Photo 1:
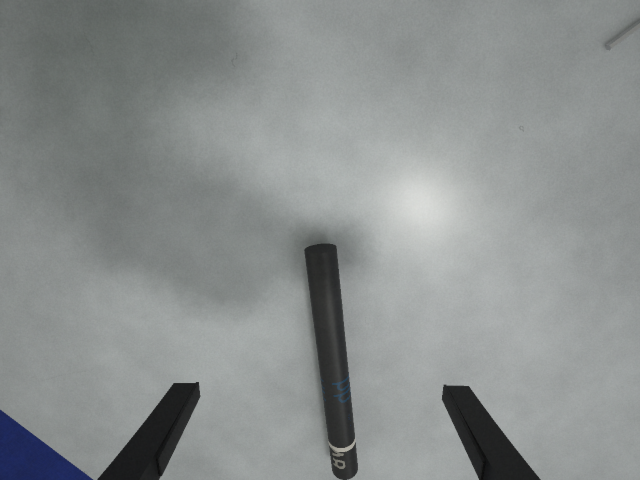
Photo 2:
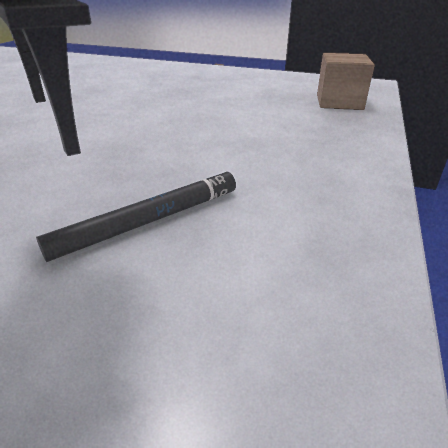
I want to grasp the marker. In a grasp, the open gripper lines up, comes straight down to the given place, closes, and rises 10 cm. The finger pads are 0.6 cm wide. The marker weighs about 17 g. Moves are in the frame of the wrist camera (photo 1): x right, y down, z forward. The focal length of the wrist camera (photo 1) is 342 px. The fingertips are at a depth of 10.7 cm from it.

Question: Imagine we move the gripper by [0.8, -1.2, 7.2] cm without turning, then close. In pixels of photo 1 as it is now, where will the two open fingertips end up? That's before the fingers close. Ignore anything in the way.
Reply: [263, 306] and [409, 307]

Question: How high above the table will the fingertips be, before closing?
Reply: 0.8 cm

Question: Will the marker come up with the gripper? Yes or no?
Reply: Yes
